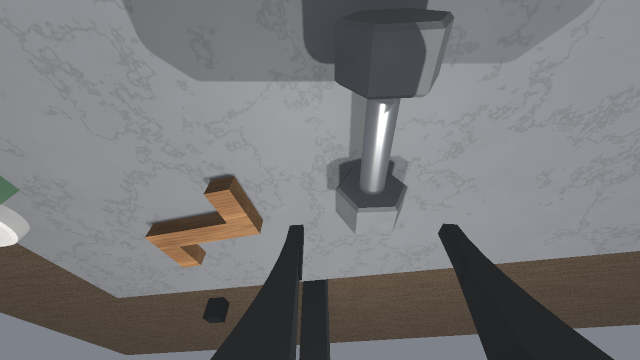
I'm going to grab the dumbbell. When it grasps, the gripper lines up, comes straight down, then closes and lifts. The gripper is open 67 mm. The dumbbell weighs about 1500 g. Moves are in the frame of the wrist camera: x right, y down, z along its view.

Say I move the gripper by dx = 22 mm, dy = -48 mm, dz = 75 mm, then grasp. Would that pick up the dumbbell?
No

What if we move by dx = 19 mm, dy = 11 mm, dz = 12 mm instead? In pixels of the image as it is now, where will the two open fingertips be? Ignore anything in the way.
(340, 244) and (463, 243)

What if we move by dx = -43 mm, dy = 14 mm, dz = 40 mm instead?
(242, 237) and (343, 236)

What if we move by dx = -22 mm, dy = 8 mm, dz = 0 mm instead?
(259, 244) and (395, 243)

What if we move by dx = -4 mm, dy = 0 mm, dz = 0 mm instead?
(295, 229) and (431, 228)

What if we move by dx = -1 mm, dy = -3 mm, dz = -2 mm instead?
(300, 223) and (439, 222)

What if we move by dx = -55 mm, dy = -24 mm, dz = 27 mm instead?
(216, 180) and (327, 180)

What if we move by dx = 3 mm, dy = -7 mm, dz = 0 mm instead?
(311, 215) and (447, 214)

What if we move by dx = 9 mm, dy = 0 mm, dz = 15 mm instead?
(322, 223) and (442, 222)
